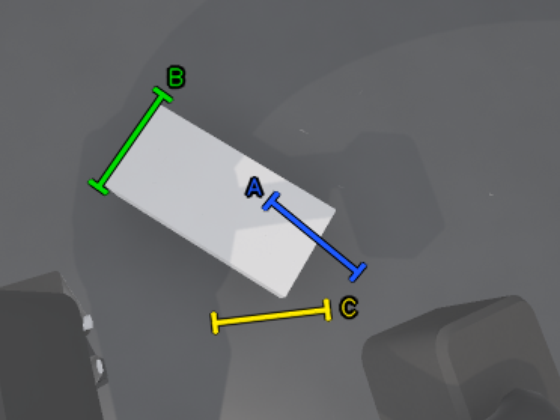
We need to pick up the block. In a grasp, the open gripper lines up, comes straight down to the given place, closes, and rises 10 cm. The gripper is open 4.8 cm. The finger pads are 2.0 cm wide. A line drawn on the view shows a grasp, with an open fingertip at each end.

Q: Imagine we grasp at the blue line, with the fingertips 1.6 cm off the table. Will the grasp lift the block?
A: No
